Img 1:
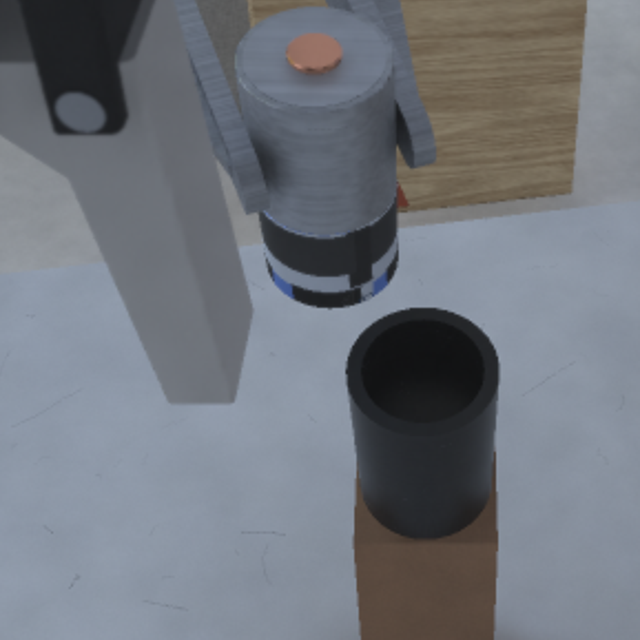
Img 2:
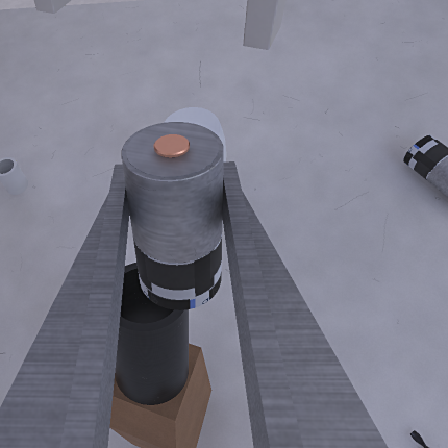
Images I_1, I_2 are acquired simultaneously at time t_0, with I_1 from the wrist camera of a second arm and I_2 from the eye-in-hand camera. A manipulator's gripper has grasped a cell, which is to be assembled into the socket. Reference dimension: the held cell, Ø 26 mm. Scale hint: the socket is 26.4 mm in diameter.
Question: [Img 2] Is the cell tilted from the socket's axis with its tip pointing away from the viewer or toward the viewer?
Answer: Away
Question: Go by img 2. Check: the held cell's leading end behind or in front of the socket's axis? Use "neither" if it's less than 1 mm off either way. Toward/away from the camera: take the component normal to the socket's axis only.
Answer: In front
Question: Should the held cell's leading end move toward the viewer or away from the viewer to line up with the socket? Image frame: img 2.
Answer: Away
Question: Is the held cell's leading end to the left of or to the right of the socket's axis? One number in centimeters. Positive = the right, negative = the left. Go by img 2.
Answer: +1.2
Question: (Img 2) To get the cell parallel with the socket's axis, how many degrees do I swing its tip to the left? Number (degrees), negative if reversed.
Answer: +2
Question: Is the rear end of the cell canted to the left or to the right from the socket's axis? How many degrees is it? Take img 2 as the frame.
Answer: 2° left
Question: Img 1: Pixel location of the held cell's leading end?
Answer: (332, 258)
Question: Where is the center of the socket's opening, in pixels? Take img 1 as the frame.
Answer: (423, 369)
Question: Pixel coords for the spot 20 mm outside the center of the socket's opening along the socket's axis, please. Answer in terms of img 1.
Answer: (421, 315)
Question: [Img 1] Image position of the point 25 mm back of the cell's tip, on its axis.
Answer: (324, 167)
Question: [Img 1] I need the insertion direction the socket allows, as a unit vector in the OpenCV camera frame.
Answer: [-0.03, 0.51, 0.86]
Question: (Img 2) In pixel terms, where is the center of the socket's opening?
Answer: (145, 293)
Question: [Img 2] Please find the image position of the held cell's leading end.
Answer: (180, 276)
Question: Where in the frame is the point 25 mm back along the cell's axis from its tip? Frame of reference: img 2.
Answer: (176, 219)
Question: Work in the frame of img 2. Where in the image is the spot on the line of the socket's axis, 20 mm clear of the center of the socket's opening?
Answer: (142, 256)
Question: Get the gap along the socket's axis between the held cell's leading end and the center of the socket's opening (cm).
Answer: 2.7
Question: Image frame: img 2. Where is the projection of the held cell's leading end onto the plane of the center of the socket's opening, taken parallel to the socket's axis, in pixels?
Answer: (180, 327)
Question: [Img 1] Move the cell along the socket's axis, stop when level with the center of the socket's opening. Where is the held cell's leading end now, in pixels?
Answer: (342, 334)
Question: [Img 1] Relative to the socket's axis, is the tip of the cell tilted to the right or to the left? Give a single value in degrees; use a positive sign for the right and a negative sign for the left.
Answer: -1
